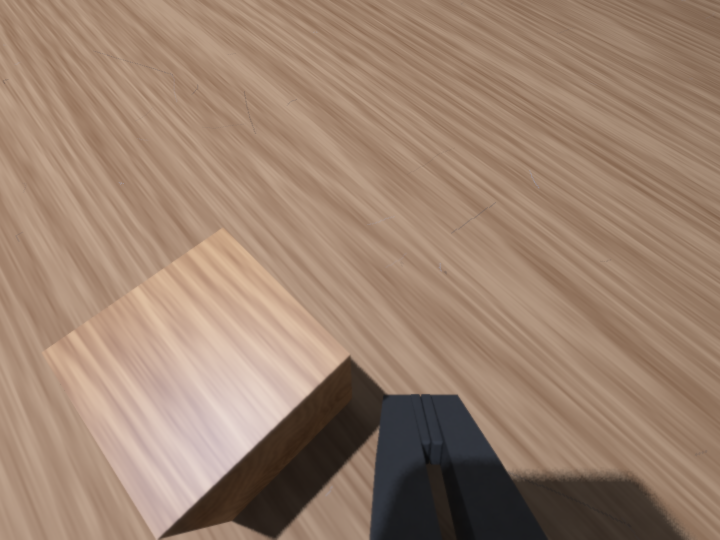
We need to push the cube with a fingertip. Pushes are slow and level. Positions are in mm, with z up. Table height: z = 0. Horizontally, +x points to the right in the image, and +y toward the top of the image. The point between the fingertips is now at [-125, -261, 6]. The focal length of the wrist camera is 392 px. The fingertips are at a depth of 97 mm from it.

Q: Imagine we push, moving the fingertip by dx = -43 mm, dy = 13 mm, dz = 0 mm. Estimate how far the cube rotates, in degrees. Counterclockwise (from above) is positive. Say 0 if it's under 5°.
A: 27
